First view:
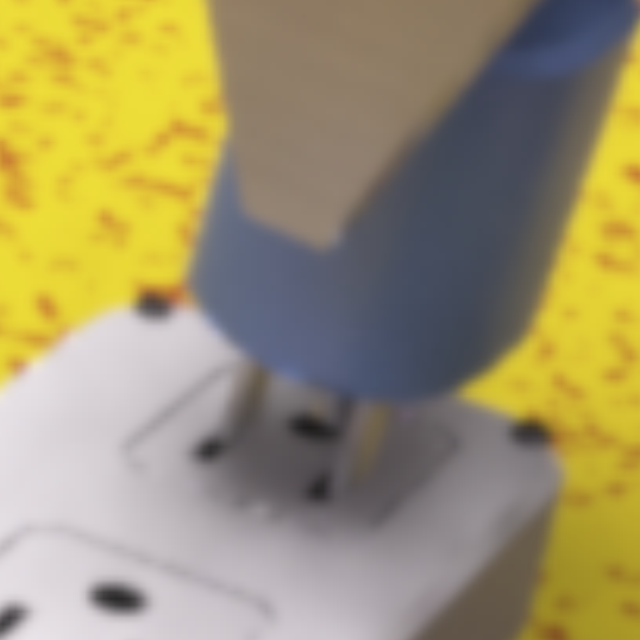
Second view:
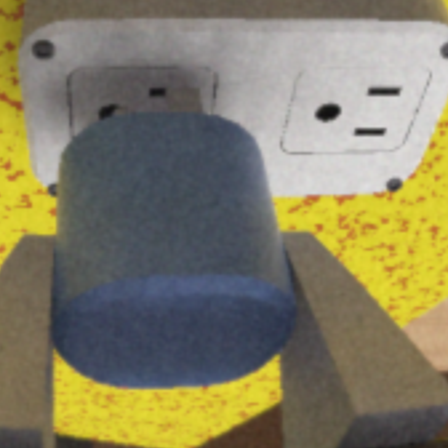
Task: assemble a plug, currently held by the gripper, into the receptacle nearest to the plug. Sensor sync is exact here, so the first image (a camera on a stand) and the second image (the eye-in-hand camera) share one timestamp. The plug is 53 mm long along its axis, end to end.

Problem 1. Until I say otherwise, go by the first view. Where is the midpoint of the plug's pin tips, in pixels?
[313, 441]
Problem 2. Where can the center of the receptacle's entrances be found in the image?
[291, 447]
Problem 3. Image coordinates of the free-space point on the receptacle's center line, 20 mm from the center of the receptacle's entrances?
[326, 270]
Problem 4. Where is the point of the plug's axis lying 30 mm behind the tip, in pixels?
[396, 181]
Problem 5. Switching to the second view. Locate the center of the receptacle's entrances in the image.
[141, 114]
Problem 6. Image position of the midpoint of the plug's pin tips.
[154, 114]
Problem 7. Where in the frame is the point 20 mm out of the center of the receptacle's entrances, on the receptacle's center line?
[144, 193]
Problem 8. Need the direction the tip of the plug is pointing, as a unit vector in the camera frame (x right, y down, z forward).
[0.00, -0.64, 0.77]
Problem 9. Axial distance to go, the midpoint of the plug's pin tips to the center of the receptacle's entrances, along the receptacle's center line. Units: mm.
2.8 mm
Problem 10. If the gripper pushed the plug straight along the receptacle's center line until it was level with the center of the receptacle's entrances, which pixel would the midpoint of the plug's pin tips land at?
[153, 103]
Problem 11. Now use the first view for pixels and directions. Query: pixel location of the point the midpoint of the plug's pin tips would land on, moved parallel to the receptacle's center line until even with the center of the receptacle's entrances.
[308, 465]
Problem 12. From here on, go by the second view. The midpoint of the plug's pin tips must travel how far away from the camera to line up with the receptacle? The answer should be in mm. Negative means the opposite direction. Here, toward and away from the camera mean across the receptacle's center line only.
2.9
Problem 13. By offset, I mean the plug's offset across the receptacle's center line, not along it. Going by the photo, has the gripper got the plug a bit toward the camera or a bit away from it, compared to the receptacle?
A bit toward the camera, 2.9 mm.
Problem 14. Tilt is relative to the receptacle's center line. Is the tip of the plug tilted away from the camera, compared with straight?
Yes
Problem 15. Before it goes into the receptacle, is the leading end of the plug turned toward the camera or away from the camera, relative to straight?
away
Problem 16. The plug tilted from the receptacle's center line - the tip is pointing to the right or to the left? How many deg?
Left, 2°
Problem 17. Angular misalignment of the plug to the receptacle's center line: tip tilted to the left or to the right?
Left
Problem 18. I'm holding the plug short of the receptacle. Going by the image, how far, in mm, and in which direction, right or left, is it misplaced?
2.6 mm, right
